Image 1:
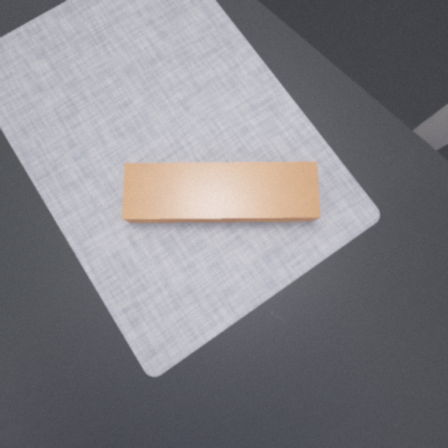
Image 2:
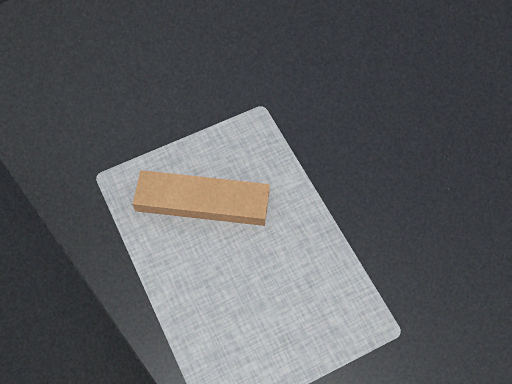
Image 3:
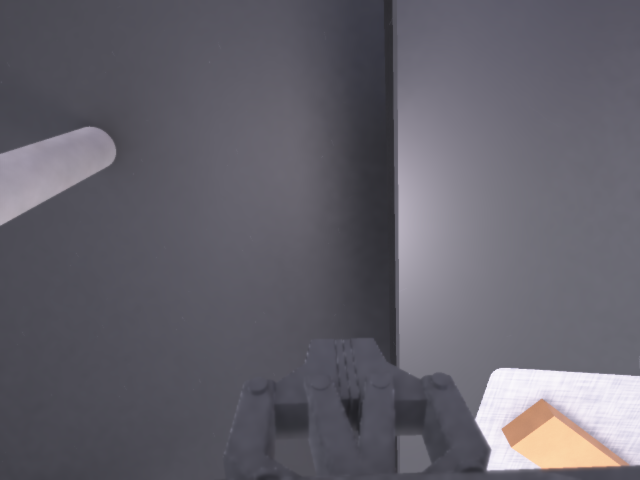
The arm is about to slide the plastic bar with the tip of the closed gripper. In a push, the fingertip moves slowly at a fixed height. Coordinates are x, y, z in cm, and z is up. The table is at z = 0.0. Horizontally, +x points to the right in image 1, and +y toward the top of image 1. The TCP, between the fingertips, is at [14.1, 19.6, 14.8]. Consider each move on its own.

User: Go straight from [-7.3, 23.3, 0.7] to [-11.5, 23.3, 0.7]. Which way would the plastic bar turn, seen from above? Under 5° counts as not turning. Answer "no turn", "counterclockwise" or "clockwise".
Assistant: no turn

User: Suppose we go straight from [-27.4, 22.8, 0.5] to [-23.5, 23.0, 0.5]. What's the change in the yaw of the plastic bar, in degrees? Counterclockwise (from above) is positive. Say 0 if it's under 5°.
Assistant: 0
